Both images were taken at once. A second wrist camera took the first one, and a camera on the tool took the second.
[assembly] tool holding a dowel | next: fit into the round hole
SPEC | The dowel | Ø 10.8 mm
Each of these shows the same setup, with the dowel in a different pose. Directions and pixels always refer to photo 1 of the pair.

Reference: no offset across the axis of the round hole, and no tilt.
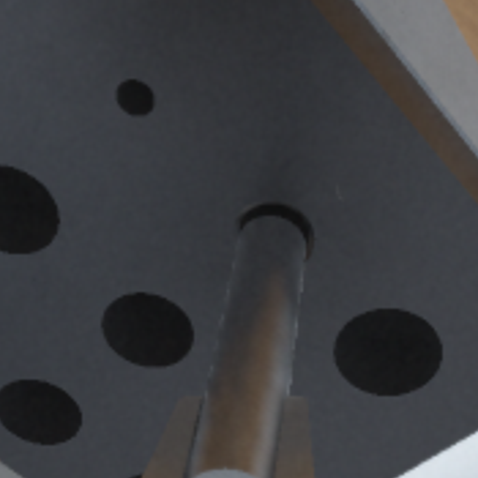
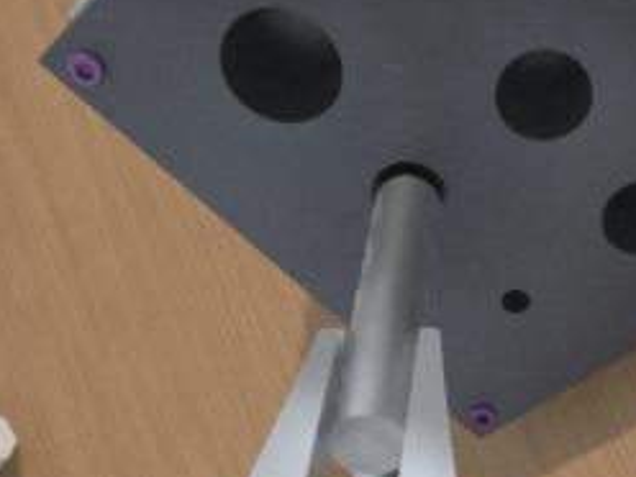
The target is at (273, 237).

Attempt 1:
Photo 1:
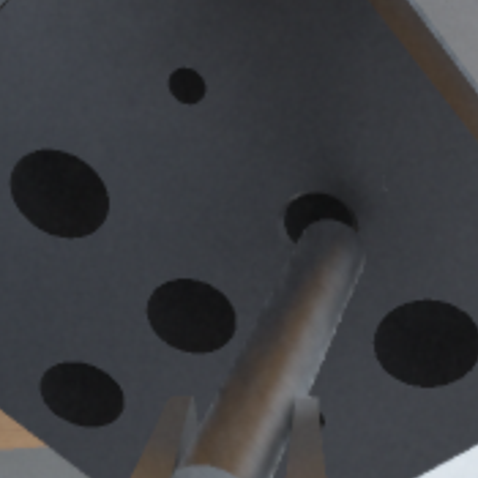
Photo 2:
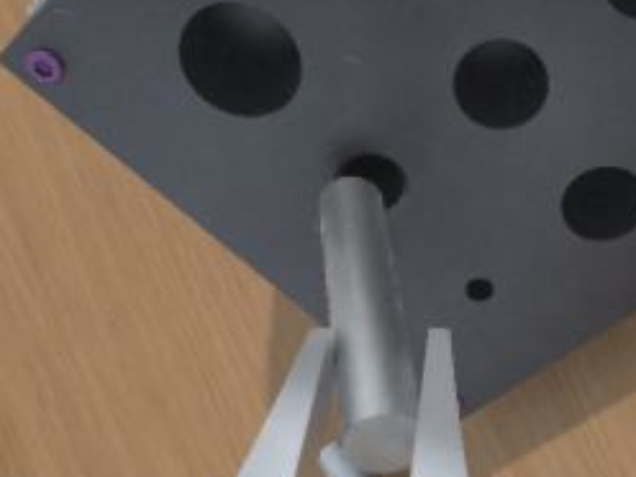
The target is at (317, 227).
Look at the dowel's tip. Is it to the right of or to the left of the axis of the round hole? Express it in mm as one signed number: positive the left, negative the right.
-3

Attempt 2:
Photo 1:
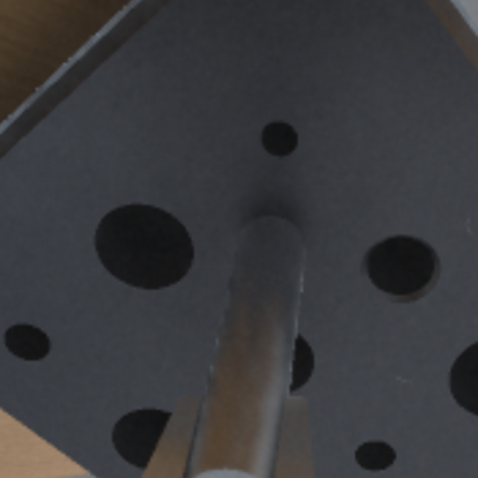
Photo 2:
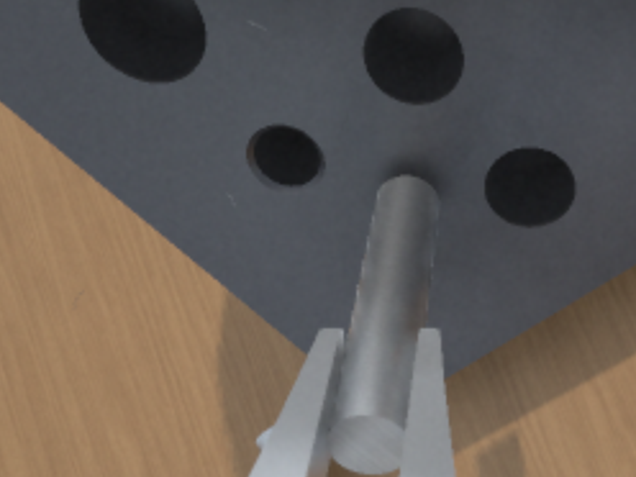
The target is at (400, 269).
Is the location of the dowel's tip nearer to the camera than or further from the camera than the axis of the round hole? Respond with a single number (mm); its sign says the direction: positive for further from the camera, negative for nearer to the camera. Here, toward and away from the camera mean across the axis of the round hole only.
-5
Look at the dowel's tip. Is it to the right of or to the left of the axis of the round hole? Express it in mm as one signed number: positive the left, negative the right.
+21

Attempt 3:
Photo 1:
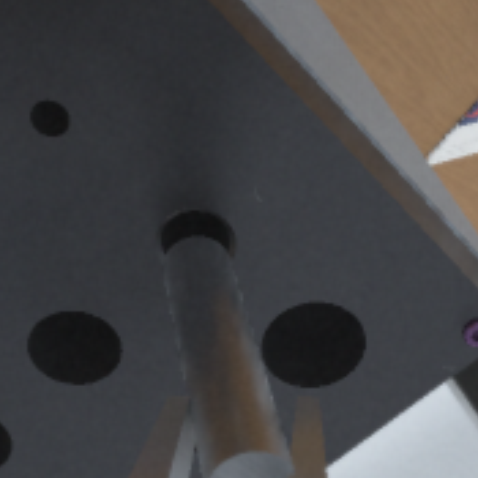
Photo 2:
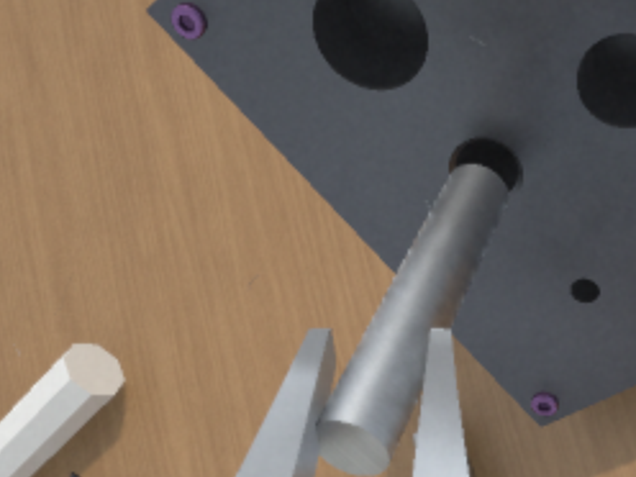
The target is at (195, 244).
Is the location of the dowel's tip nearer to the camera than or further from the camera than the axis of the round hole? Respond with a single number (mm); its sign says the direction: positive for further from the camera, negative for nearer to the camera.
0
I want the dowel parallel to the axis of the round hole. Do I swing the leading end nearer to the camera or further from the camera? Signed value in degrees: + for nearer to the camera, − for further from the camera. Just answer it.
+5
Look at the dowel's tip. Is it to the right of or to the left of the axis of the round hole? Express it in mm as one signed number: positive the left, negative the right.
0

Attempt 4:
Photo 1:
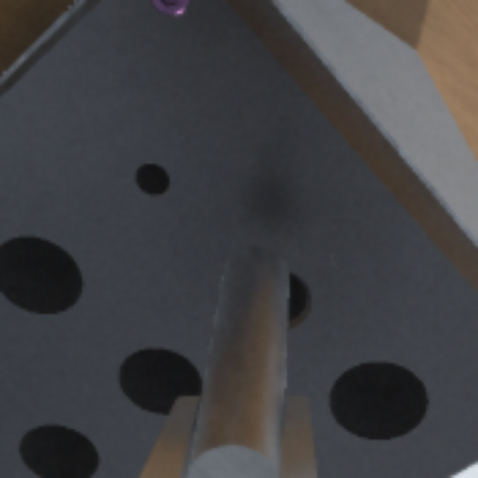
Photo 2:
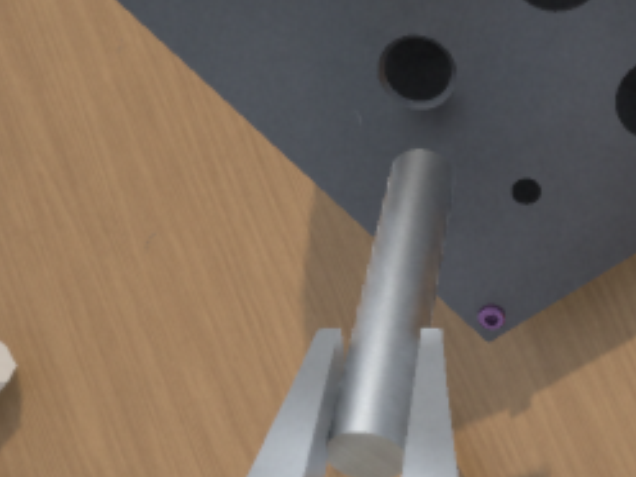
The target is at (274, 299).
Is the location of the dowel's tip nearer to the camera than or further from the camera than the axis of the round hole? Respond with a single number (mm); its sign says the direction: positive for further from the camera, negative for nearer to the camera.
-12
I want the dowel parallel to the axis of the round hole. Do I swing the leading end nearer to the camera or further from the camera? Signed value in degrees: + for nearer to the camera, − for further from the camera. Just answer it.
+7
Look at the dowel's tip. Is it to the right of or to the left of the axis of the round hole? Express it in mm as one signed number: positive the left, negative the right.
+4

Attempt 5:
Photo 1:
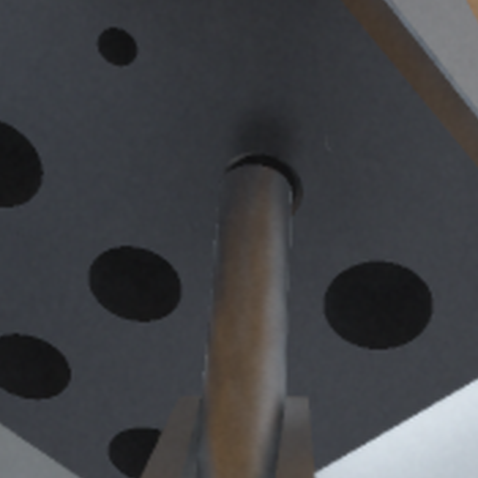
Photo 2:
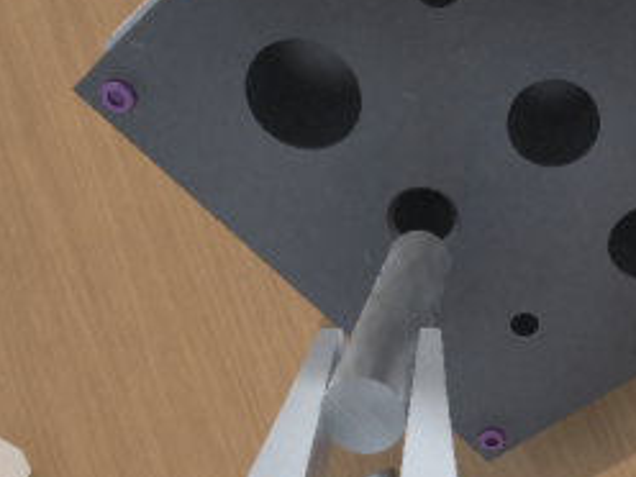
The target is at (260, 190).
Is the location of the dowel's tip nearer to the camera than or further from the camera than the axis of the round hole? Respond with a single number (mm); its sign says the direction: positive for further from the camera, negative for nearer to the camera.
-4
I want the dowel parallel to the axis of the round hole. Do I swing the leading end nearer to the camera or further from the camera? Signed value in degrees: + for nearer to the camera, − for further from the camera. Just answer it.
-12
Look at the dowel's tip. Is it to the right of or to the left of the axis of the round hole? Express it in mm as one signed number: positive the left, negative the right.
+1
